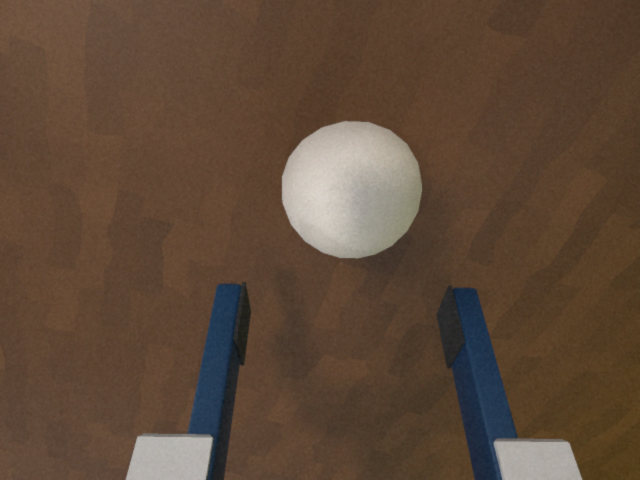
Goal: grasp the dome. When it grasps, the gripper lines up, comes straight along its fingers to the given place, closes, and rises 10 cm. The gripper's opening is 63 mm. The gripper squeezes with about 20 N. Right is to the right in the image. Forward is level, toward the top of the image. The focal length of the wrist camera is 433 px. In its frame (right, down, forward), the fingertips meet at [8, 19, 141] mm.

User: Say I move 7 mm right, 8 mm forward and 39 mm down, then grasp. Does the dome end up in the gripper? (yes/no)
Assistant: no
